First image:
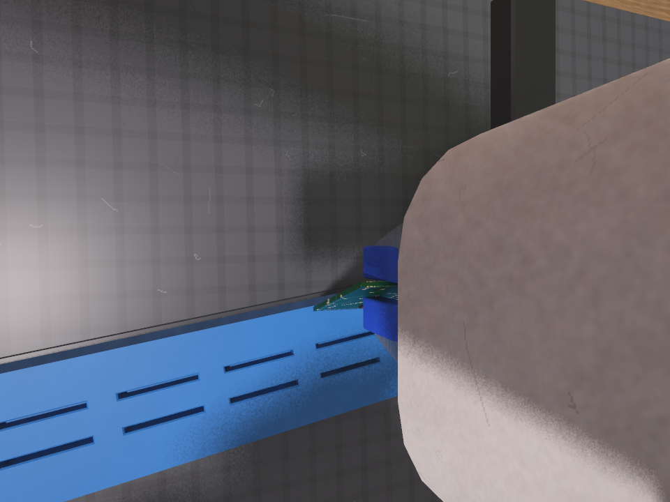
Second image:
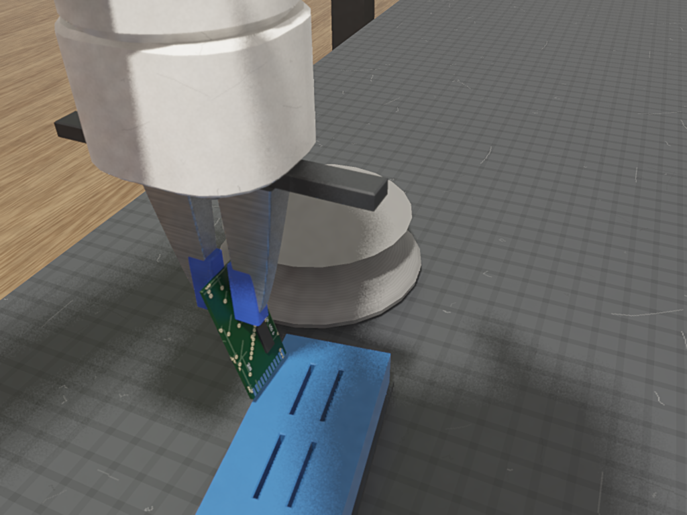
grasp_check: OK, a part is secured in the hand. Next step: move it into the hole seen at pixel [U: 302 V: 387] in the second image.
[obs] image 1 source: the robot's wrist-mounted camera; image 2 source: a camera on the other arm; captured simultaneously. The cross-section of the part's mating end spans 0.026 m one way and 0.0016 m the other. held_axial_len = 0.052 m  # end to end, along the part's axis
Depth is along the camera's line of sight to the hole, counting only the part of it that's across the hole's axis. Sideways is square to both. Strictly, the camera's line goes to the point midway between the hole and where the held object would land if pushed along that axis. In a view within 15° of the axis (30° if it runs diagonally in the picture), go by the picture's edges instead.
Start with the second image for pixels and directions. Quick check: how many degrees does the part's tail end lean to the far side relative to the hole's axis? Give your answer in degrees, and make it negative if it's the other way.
+7.3

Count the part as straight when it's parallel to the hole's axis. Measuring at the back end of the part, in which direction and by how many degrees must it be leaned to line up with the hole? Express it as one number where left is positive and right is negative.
-13.5°

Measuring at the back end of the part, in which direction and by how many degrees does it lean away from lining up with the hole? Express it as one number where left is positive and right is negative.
+13.5°

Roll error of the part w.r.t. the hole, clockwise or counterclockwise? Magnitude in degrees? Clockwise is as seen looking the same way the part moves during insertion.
Clockwise, 9.3°

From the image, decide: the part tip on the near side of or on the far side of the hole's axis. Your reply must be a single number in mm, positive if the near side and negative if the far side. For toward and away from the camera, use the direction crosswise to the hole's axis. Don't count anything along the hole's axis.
-5.3

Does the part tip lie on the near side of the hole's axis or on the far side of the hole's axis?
Far side
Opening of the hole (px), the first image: [347, 339]
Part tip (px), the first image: [344, 307]
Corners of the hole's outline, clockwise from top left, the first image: [316, 344], [375, 329], [376, 334], [317, 349]
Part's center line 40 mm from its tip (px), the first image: [386, 290]
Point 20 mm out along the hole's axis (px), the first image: [367, 350]
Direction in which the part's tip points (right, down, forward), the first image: [-0.30, 0.26, 0.92]
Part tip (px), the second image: [269, 375]
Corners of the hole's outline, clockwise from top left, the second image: [310, 363], [315, 364], [293, 414], [288, 413]
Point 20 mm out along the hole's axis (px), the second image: [299, 351]
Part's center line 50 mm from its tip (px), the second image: [223, 272]
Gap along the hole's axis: 3.5 mm
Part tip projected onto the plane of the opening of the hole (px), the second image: [269, 381]
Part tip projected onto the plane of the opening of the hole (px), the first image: [341, 306]

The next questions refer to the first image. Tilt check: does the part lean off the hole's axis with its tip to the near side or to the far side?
Far side
